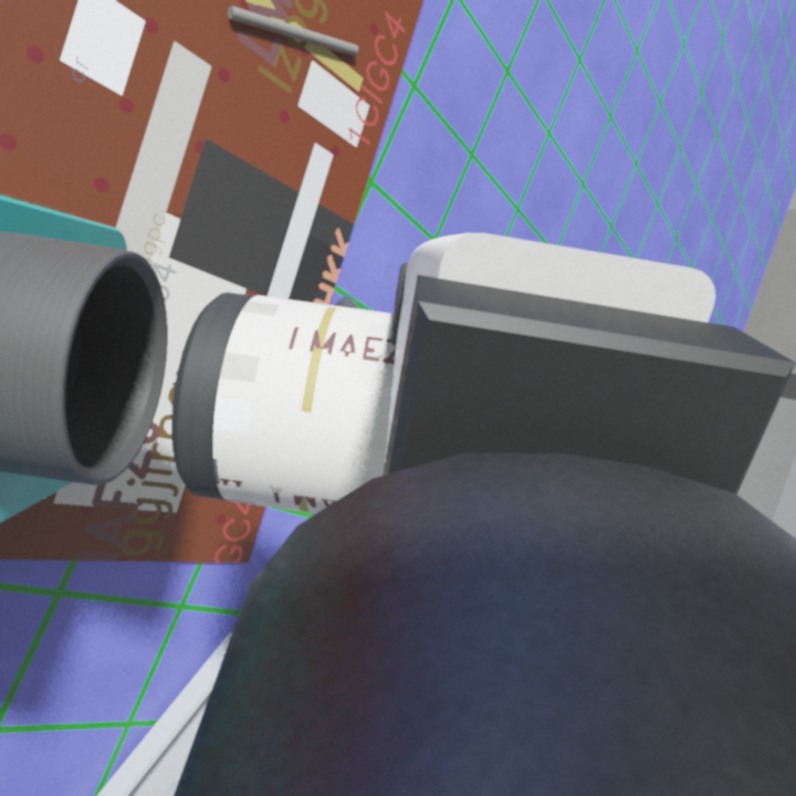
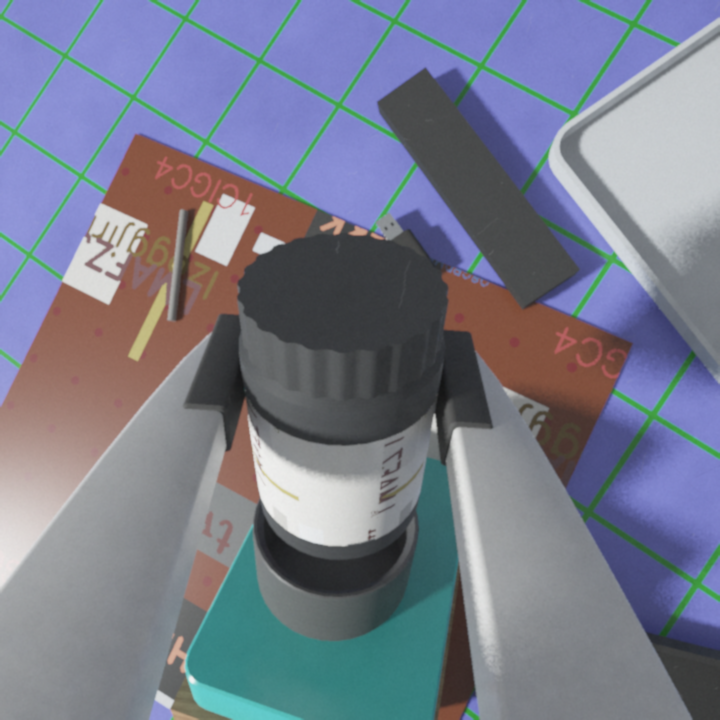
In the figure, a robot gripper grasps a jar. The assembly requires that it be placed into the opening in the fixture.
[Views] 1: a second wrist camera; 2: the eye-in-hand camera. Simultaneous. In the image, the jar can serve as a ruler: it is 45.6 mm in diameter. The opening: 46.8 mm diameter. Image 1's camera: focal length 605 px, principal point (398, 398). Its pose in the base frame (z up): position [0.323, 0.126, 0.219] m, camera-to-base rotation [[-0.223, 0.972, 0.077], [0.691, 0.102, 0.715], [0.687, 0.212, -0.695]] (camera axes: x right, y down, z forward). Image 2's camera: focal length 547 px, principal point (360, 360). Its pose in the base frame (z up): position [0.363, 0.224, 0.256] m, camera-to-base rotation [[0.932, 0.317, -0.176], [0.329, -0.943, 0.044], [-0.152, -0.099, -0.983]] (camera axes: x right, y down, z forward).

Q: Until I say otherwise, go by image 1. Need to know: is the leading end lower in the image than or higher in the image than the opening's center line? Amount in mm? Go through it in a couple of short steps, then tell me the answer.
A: Leading end at (209, 393), opening at (124, 369)
Gap along the axis ≈ 21.1 mm
Pushed straight in, it lands at (114, 379)
Its miss has a component of 11.0 px toward the bottom of the picture
Scale that way ≈ 4.42 px/mm
Offset = 11.0 / 4.42 = 2.5 mm
So: lower, 2.5 mm
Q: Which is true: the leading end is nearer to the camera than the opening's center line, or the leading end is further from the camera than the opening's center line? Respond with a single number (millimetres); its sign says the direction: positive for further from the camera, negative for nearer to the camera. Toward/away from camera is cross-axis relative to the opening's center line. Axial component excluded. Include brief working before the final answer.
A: Image 1: leading end at (209, 393), opening at (124, 369)
Image 2: leading end at (340, 490), opening at (336, 518)
Let g be the gap along the axis, d the offset away from image 1's camera, and s the offset downward in image 1
s ≈ 2.5 mm
In image 1 it looks 17.8 mm out along the axis: 0.92 g + 0.38 d = 17.8
In image 2 it looks 7.8 mm out along the axis: 0.57 g + 0.75 d - 0.34 s = 7.8
Solving: g = 21.3 mm, d = -4.6 mm
So: -4.6
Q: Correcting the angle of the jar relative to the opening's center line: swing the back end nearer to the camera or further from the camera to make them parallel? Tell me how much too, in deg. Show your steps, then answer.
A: If it were straight, the jar would be seen about 75° from end-on
It's seen about 72° from end-on
Its back end leans 75 - 72 = 3° nearer to the camera, so its leading end points further from the camera
So: further, 3 degrees
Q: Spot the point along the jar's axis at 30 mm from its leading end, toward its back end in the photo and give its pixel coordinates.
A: (342, 411)
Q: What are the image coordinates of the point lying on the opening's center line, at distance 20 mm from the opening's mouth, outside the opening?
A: (211, 382)
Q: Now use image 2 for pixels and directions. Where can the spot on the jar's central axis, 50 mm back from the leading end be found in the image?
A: (342, 362)
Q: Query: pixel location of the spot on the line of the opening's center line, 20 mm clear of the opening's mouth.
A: (339, 478)
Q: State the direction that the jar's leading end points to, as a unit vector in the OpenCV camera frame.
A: [-0.03, 0.75, 0.66]
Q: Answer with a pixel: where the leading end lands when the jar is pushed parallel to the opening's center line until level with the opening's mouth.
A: (337, 531)
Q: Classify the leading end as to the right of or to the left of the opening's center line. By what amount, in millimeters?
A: right, 0.5 mm
